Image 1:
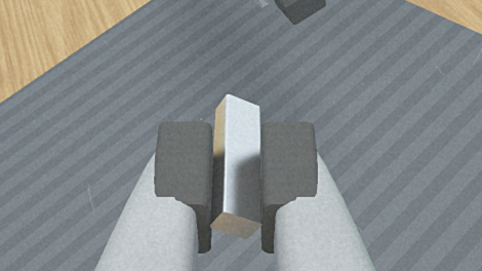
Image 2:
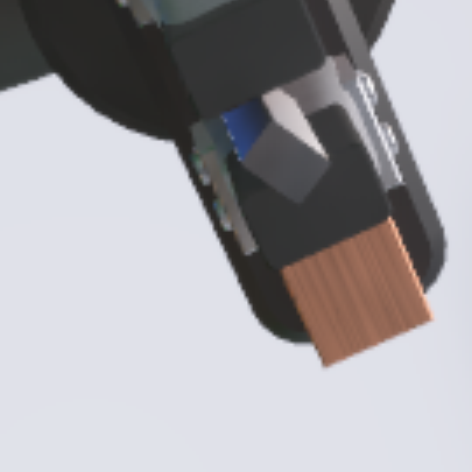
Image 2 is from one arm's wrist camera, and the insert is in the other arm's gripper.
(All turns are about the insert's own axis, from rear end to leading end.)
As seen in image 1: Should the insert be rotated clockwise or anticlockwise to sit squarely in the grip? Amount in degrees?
anticlockwise, 29°

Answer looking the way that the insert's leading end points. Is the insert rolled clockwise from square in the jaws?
yes

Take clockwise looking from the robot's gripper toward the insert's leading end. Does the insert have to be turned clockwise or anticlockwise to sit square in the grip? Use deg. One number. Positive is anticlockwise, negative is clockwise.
29

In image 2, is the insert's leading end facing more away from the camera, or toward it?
toward
